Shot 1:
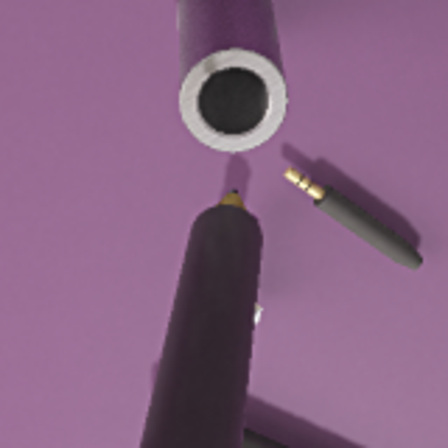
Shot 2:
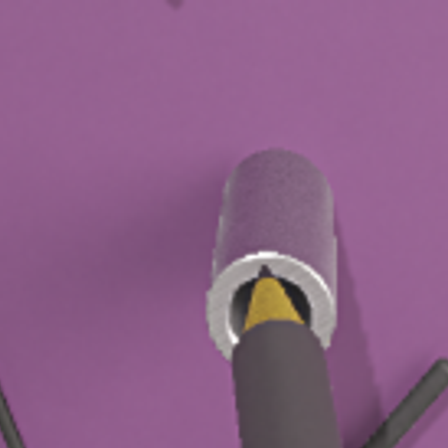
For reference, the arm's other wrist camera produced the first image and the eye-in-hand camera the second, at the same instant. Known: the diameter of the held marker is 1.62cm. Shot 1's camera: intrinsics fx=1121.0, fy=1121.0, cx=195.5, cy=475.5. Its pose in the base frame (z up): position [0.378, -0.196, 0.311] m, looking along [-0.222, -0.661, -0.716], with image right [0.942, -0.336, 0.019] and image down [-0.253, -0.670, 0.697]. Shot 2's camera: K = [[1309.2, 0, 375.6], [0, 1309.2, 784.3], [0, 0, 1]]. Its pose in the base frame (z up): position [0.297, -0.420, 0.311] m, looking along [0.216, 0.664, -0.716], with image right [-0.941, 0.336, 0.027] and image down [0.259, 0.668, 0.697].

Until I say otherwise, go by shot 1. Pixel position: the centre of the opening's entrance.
(234, 103)
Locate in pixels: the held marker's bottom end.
(234, 191)
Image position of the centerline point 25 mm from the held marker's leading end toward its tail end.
(227, 233)
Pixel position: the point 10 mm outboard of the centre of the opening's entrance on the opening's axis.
(235, 122)
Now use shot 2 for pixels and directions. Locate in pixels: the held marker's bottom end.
(264, 268)
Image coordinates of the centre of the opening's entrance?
(270, 318)
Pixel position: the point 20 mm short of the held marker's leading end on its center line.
(274, 332)
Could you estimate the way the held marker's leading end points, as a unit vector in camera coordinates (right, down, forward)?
[-0.13, -0.79, 0.59]
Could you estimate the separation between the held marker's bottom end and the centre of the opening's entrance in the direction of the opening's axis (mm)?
13.5
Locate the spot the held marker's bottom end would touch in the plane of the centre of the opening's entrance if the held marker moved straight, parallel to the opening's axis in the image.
(266, 239)
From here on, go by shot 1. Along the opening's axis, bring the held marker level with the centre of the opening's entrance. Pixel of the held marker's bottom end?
(231, 163)
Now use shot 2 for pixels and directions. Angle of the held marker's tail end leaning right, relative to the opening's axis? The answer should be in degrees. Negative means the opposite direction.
7.3
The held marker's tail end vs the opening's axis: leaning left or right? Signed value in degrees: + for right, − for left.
7.3
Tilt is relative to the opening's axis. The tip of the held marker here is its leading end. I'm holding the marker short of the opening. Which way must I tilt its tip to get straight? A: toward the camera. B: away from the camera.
B
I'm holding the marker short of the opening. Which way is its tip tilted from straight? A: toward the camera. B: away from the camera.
A
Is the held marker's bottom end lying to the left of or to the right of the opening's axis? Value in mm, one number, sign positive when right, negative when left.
-1.9
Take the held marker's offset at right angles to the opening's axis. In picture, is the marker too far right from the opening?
No
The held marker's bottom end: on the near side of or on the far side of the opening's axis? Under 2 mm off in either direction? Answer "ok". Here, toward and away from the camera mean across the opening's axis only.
Near side
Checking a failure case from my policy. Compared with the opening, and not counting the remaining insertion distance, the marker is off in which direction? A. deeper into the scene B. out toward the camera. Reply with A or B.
B
